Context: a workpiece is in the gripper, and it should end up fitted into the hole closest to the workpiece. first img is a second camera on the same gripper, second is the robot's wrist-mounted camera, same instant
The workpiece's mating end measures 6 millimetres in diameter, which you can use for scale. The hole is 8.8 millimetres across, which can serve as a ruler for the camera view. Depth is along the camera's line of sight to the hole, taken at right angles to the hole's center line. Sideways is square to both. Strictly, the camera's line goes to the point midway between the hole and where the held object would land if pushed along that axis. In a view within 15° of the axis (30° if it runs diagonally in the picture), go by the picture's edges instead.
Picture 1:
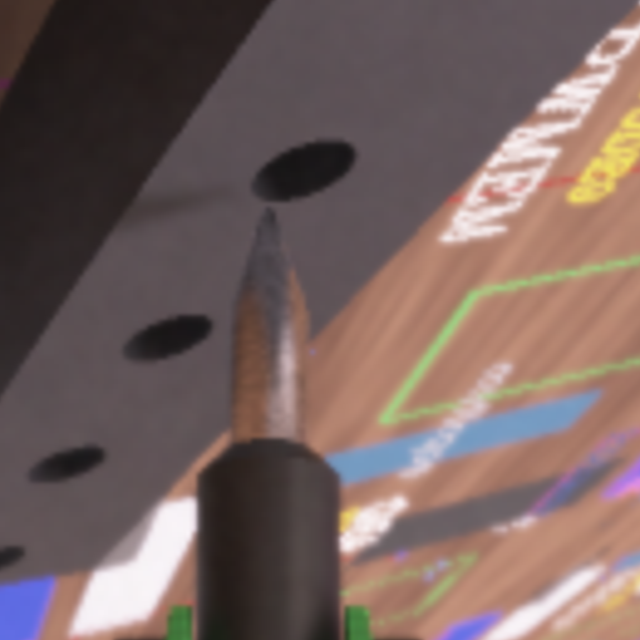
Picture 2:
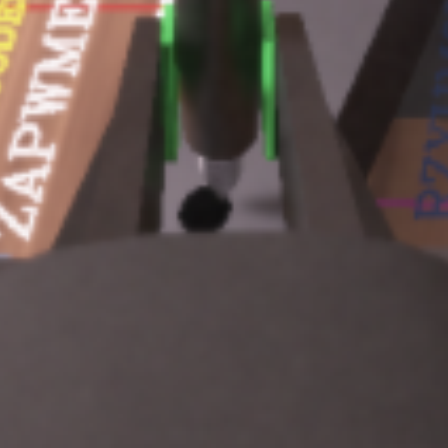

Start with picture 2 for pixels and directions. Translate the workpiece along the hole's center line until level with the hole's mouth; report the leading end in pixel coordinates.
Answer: (227, 203)
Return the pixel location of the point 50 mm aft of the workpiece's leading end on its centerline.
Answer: (217, 13)
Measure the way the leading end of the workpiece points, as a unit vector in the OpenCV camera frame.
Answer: [0.07, 0.59, 0.80]
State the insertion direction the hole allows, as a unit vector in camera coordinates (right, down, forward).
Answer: [0.39, 0.54, 0.74]
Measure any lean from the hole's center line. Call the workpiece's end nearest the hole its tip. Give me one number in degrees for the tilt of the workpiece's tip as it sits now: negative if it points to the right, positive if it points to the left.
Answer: +16°
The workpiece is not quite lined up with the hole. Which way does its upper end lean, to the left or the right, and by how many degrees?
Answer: To the right, 16°
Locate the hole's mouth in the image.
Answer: (204, 211)
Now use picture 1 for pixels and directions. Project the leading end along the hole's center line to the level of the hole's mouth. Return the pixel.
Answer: (259, 188)
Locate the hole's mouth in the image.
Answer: (304, 171)
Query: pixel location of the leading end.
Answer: (268, 210)
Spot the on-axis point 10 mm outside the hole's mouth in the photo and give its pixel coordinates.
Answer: (348, 280)
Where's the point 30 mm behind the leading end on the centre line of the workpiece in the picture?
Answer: (268, 586)
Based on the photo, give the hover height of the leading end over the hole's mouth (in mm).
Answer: 2.1 mm
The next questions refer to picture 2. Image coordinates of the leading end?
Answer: (222, 198)
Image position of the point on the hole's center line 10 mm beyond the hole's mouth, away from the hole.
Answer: (181, 184)
